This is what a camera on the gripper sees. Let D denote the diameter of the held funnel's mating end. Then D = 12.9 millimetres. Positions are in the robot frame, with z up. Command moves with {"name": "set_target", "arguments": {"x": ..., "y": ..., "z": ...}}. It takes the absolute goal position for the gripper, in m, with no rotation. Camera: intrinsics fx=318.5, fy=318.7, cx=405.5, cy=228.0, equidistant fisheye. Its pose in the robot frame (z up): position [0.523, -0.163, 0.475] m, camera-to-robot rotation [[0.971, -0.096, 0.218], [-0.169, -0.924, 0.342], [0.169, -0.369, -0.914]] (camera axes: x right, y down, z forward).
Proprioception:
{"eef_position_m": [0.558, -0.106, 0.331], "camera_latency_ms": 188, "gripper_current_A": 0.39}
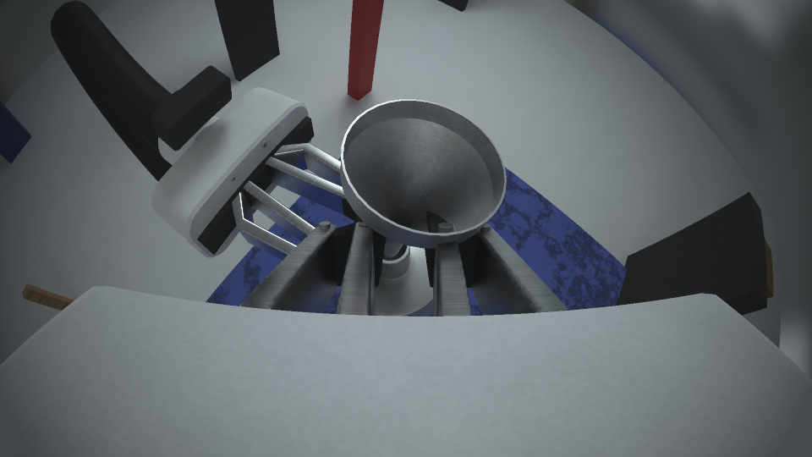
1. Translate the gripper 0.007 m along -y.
{"name": "set_target", "arguments": {"x": 0.558, "y": -0.113, "z": 0.331}}
